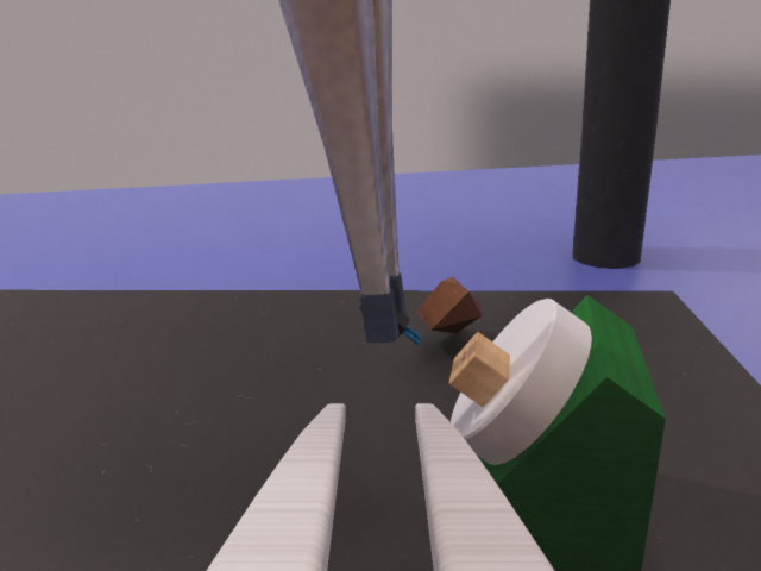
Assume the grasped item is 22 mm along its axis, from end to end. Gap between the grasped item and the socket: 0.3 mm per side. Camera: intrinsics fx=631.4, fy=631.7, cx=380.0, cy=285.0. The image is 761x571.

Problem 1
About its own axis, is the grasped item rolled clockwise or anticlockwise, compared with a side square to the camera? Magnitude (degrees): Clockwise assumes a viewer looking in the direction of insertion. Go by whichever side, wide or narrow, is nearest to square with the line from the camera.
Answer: Hard to tell from this view: somewhere between 49° clockwise and 13° clockwise. I'd look again from closer, or from another side.

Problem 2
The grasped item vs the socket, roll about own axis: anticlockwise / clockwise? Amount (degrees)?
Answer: Can't tell exactly from this view: somewhere between 33° clockwise and 4° anticlockwise. A closer look or another angle would help.

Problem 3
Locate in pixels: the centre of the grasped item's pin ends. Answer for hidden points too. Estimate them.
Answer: [419, 341]

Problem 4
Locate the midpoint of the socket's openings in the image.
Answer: [463, 357]

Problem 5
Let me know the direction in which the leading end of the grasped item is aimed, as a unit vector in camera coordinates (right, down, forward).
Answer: [0.78, 0.62, 0.07]

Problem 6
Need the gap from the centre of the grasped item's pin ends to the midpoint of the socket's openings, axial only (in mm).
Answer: 14.4 mm

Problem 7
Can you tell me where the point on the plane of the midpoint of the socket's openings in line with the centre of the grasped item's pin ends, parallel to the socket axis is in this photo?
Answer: [456, 366]
